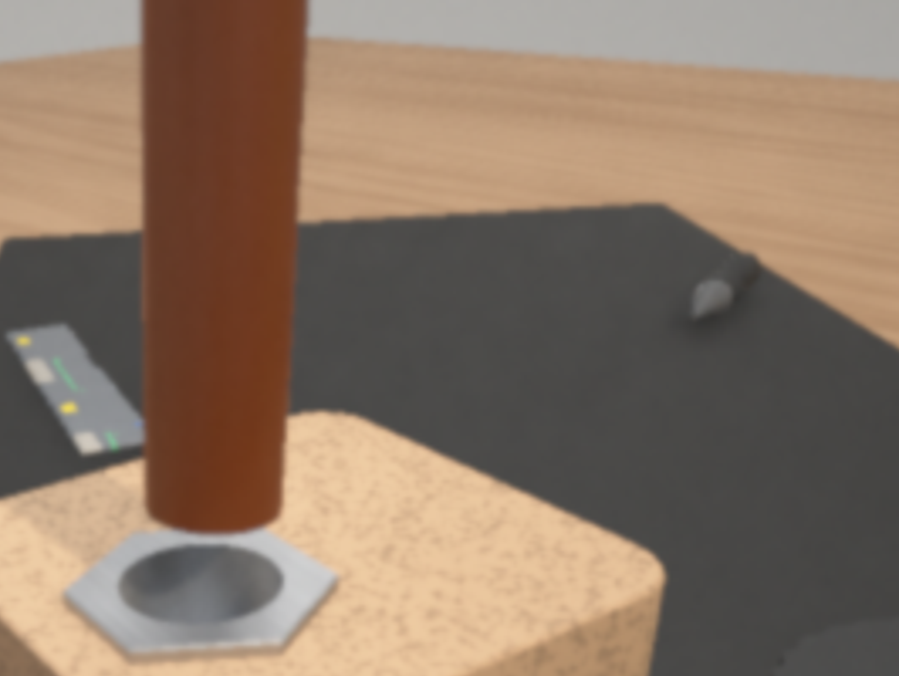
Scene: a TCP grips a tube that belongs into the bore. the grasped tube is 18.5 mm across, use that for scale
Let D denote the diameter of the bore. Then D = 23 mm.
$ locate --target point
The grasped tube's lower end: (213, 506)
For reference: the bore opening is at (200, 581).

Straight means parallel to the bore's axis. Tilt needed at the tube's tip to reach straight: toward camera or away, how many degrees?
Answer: Away, 2°
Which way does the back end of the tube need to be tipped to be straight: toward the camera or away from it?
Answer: The back end needs to be tipped toward the camera.
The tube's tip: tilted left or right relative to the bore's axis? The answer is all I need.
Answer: left
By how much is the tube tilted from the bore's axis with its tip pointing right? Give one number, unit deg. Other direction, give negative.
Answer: -4
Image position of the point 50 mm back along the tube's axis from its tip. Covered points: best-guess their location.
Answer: (222, 98)
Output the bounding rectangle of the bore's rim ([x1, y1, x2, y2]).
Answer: [118, 543, 283, 624]
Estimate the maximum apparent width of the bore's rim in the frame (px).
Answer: 166 px
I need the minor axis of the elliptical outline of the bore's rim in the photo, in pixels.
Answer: 80 px
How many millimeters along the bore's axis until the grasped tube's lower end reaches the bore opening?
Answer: 11.1 mm
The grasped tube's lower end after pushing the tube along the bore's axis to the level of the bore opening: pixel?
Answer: (217, 579)
